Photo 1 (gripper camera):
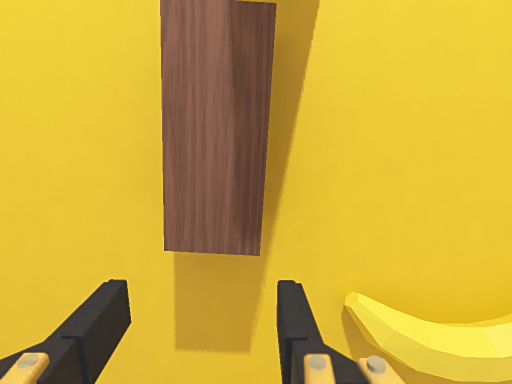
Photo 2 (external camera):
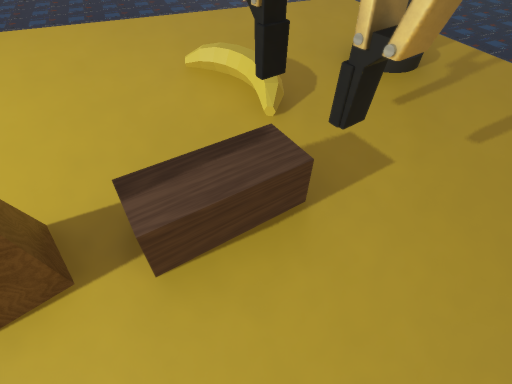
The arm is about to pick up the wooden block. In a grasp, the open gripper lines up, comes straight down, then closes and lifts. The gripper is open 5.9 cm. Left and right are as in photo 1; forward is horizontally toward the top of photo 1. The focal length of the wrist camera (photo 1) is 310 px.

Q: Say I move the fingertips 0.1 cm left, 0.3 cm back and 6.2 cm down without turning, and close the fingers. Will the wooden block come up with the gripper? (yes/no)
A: no
